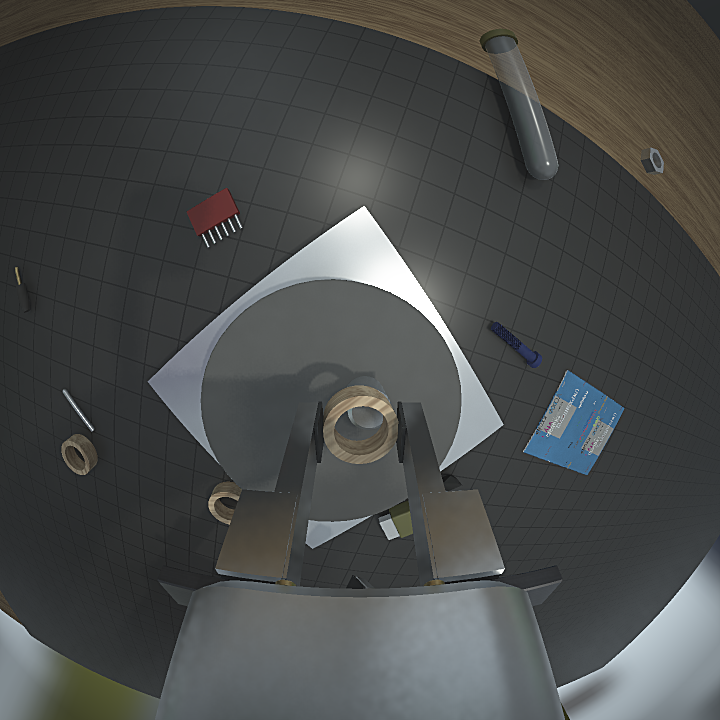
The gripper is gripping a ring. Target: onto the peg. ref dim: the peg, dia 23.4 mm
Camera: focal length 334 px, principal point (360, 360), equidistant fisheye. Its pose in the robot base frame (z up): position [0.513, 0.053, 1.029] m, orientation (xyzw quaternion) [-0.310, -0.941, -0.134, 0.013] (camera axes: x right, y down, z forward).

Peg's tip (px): (370, 411)
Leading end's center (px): (358, 418)
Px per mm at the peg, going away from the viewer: 1.7
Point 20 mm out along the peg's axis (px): (376, 428)
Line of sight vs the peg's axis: 24°
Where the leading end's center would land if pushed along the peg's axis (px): (356, 410)
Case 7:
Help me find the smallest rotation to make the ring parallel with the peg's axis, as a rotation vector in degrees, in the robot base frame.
[0, 0, 0]
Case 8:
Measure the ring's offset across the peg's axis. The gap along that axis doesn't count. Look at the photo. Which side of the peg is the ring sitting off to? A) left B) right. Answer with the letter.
A
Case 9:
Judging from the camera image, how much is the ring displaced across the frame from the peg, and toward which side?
6.8 mm toward the left
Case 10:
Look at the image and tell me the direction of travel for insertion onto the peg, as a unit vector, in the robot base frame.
[0.00, 0.00, -1.00]
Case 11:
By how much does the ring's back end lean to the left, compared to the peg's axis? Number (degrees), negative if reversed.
0
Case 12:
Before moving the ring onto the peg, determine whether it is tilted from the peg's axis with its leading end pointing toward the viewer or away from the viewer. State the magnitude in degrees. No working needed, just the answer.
0°
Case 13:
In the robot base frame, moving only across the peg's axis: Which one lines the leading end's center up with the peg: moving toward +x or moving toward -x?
-x
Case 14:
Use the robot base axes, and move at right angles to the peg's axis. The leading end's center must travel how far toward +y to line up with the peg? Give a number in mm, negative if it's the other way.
5.0
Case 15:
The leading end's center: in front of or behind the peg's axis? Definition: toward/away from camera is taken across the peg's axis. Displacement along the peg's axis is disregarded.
In front
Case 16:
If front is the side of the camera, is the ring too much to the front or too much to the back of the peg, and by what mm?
Too much to the front, 2.9 mm.
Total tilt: 0°
